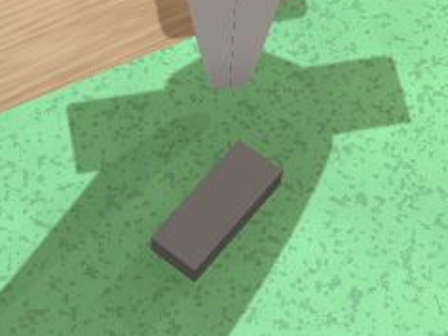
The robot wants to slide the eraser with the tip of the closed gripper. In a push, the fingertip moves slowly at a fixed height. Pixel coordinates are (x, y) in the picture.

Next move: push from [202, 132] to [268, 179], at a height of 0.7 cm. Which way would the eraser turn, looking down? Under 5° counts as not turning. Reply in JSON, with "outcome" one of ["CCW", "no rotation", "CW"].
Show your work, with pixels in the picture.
In the picture, it goes mostly right.
The center of mass is at [217, 210].
The push's line passes above the center of mass.
Pushing right, above the center of mass, turns it clockwise.
Answer: {"outcome": "CW"}
